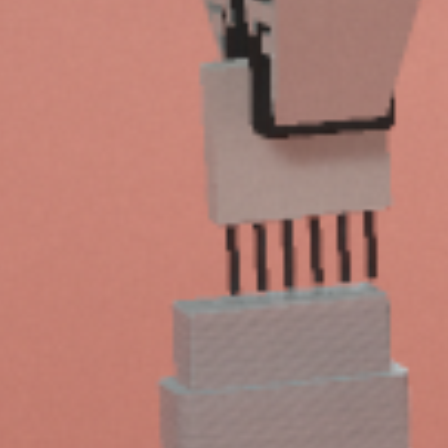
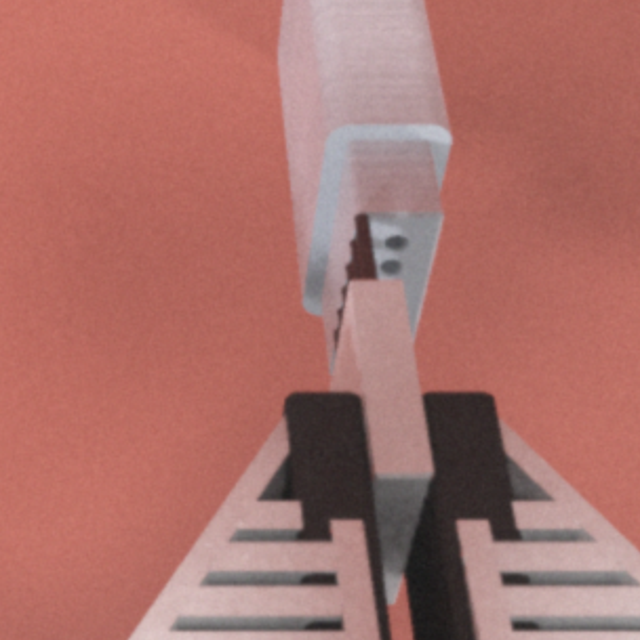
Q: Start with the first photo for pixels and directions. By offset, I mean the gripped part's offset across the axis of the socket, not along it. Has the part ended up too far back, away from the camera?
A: Yes
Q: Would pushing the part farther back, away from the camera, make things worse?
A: Yes
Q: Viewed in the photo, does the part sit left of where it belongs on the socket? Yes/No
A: No
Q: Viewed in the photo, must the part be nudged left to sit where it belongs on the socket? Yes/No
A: Yes
